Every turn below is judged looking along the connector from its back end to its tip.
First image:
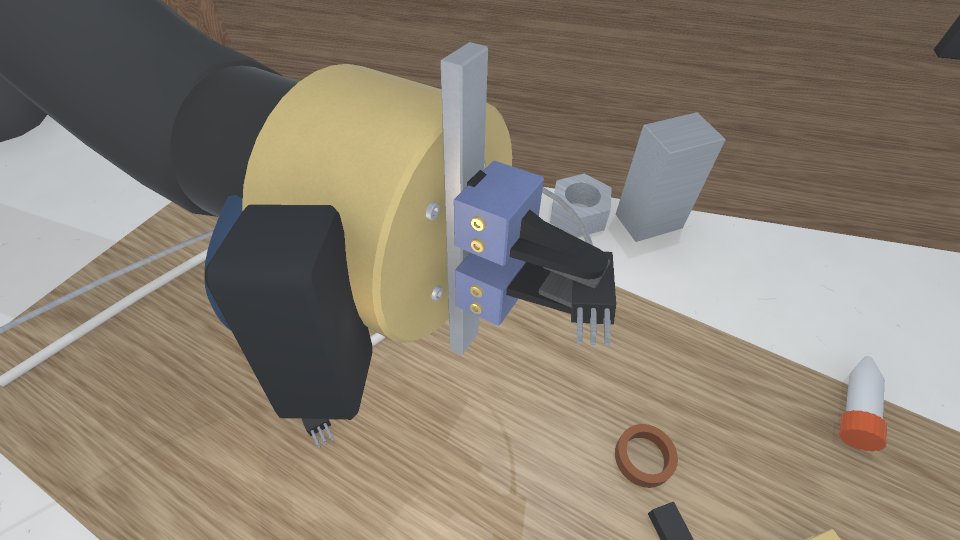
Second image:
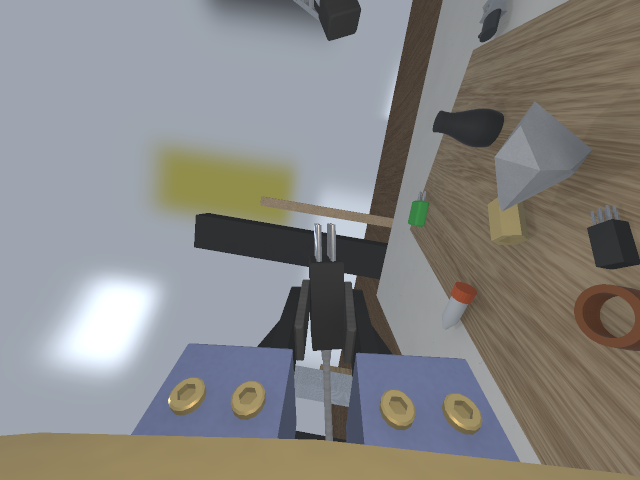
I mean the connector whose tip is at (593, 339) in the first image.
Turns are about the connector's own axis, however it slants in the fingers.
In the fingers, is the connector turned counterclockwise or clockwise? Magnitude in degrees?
7° clockwise
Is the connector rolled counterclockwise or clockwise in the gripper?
clockwise
